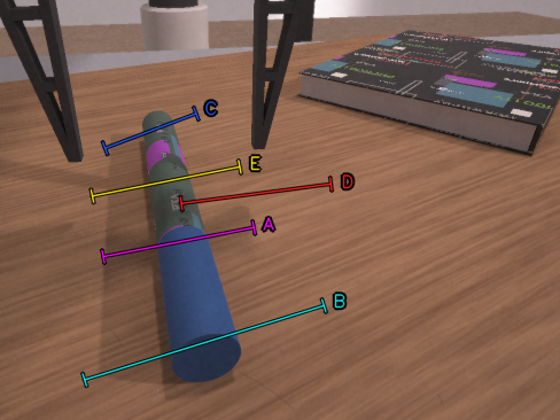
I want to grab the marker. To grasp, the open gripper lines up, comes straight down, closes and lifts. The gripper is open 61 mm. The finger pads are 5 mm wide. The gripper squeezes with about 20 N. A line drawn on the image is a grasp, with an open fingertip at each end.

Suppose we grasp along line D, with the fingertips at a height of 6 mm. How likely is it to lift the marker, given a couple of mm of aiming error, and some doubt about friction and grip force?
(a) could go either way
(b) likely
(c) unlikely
c
